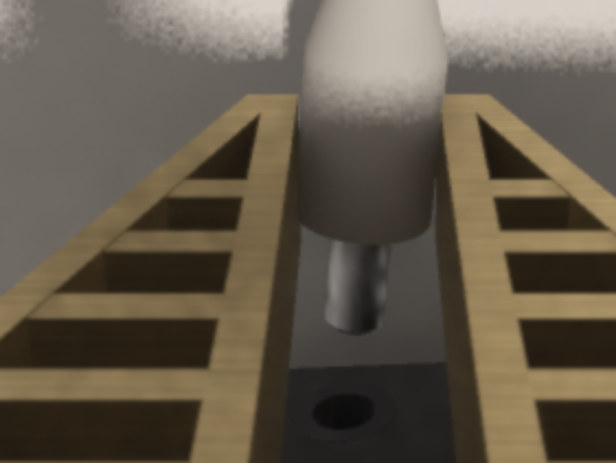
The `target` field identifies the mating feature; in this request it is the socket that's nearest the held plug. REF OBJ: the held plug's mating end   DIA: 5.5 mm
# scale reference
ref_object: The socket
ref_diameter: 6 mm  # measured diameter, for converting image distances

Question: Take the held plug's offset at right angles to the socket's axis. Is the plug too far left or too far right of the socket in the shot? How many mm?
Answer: Right, 2 mm
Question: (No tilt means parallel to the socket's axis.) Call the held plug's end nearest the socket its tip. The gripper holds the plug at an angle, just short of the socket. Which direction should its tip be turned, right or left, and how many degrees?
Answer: Right, 9.7 degrees
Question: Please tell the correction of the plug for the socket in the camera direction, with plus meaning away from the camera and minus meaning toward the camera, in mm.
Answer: -1 mm
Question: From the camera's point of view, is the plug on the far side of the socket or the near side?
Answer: The far side
